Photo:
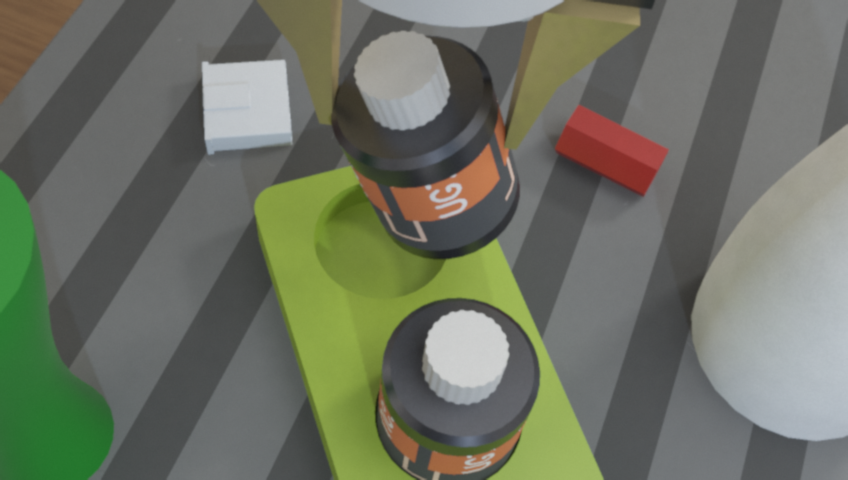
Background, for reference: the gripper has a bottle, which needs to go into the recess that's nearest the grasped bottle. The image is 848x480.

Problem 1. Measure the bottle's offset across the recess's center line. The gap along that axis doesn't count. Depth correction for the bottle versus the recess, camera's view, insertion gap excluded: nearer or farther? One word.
farther
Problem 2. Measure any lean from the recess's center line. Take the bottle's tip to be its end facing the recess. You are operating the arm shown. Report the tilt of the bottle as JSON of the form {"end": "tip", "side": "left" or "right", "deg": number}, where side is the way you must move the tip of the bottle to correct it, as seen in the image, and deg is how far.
{"end": "tip", "side": "left", "deg": 17}
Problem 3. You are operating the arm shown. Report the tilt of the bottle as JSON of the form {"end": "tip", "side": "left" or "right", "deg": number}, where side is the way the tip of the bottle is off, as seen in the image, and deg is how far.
{"end": "tip", "side": "right", "deg": 17}
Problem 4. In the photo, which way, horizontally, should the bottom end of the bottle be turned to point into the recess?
Left
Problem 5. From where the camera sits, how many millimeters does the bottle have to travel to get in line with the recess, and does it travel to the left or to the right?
19.1 mm, to the left
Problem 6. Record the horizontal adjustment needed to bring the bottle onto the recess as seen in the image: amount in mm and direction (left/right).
19.1 mm left
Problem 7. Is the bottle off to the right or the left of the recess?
It's off to the right.
